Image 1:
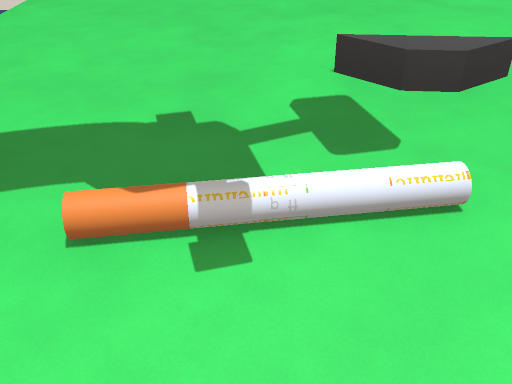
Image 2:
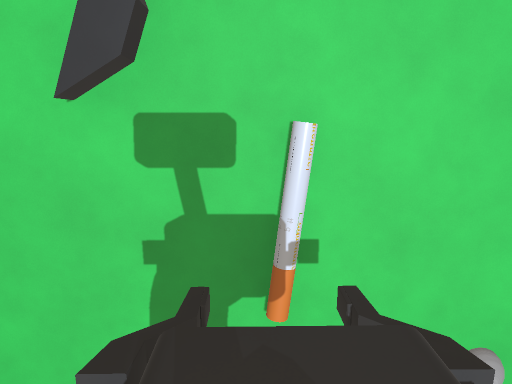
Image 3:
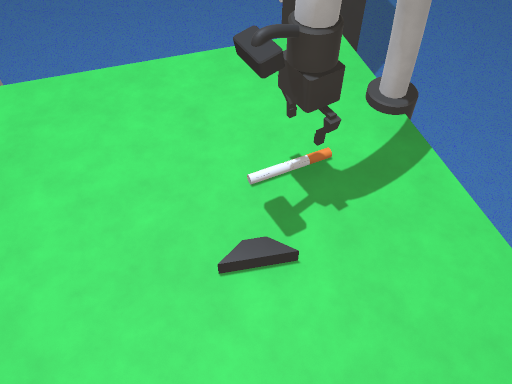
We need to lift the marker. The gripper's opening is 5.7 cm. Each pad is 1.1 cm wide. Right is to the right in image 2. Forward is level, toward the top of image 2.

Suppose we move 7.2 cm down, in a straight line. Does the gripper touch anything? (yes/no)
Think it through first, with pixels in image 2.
Path of the gripper's tip: (273, 297) to (266, 241)
Height above the table: 9.4 cm to 2.2 cm
Nothing is in the way.
Answer: no

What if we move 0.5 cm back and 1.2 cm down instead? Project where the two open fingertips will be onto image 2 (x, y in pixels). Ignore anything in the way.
(213, 295) and (330, 294)

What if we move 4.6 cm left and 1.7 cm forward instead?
(102, 263) and (233, 262)

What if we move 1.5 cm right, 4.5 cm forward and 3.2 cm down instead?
(243, 185) and (354, 184)

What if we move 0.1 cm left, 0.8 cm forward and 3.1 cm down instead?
(214, 254) and (321, 254)

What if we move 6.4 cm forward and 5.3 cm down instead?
(217, 145) and (319, 145)

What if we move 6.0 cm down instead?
(221, 248) and (313, 247)

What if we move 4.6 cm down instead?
(219, 257) and (317, 257)

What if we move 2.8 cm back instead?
(211, 353) and (333, 352)
